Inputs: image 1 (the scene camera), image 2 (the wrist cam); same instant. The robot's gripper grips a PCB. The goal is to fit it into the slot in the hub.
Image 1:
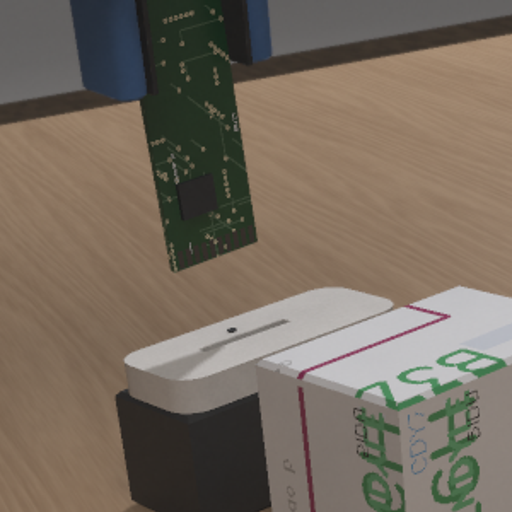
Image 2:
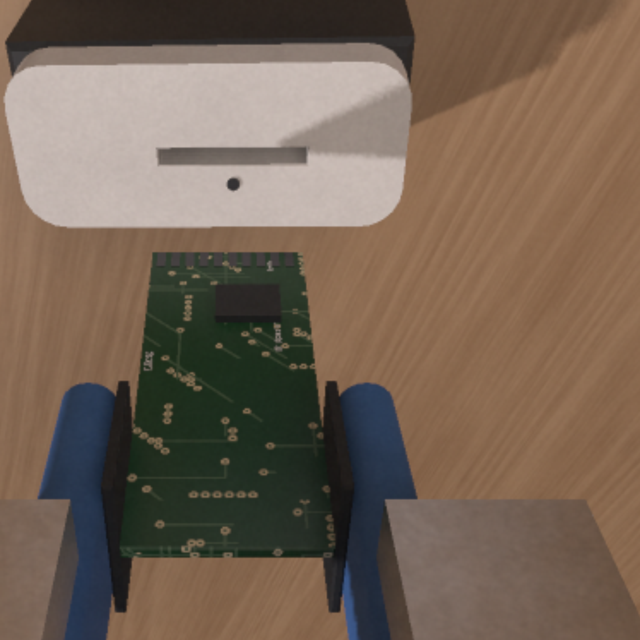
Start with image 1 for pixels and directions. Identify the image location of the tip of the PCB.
(214, 256)

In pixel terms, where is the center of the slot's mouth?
(244, 334)

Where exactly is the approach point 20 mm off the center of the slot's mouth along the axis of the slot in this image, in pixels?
(233, 240)

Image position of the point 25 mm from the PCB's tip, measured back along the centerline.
(194, 136)

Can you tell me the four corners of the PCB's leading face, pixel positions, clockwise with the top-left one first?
(170, 271), (253, 240), (257, 242), (175, 273)

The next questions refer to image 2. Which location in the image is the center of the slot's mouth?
(232, 156)

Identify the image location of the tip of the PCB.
(227, 256)

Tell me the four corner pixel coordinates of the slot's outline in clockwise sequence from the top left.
(157, 148), (307, 147), (307, 164), (159, 165)

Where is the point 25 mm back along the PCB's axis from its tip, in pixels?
(227, 364)

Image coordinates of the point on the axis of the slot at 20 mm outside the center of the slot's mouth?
(225, 225)

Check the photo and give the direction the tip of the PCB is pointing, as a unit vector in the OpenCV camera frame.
[0.00, -0.69, 0.72]

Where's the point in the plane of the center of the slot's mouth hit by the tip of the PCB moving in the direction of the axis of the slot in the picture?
(232, 202)

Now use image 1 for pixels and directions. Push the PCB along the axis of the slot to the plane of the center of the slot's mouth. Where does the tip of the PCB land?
(223, 328)

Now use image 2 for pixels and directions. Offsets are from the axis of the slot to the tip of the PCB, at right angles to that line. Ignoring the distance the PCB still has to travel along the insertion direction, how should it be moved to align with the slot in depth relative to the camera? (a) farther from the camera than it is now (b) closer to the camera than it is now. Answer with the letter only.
b

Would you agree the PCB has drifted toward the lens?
No

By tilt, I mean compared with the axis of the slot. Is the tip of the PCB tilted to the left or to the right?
The tip is tilted to the left.

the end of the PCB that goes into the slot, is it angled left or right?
left

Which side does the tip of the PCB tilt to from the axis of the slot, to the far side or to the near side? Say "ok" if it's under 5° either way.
ok

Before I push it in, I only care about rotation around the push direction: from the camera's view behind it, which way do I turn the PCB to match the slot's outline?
Counterclockwise

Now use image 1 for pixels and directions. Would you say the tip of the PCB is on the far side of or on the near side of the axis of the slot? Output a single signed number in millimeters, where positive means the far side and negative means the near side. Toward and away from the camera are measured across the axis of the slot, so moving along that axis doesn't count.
6.3

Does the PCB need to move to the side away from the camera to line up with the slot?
No
